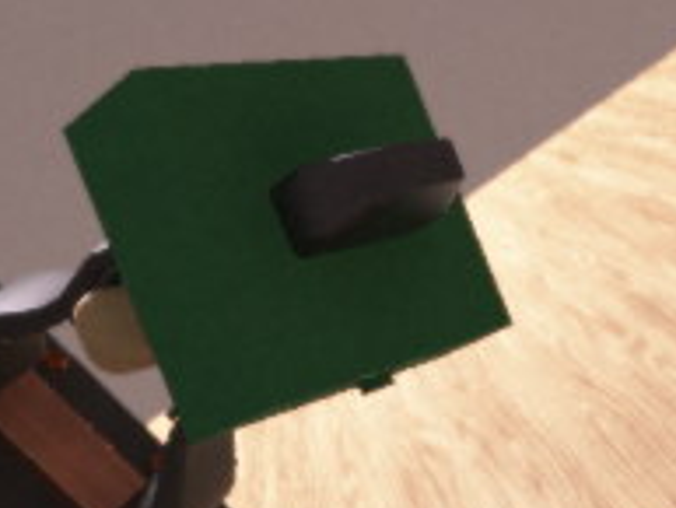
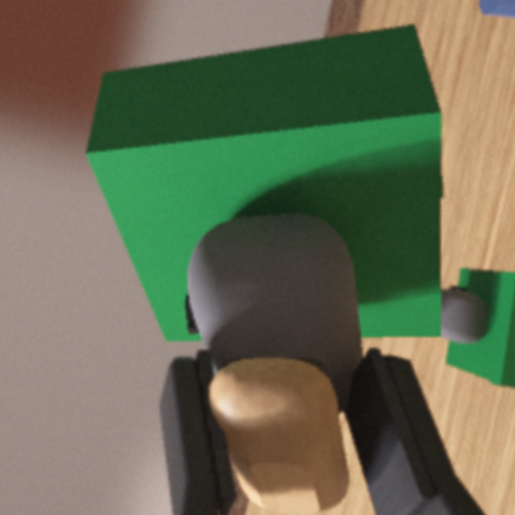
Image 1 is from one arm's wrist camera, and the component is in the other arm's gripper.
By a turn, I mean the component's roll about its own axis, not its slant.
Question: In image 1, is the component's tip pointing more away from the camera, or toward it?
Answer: Toward
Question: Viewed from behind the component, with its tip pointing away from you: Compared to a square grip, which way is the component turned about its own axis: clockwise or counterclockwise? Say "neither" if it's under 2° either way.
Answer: Counterclockwise
